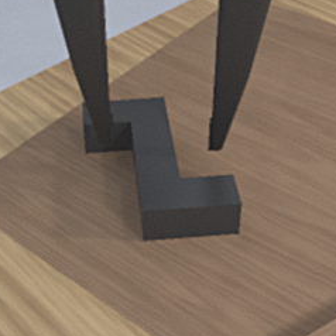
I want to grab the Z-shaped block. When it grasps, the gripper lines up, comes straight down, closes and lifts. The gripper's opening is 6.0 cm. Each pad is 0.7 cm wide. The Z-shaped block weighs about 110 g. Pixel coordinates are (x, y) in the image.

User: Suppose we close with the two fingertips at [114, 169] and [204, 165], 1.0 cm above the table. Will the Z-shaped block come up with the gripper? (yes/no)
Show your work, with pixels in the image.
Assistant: Way in: clear.
The fingers overlap it by 1.6 cm from their tips.
Width at the pads: 2.6 cm
Once gripped, the pads press on it head-on.
Weight: about 110 g
Center of mass: [154, 163], 0.1 cm horizontally from the middle of where it's gripped
The pads can hold that.
Answer: yes
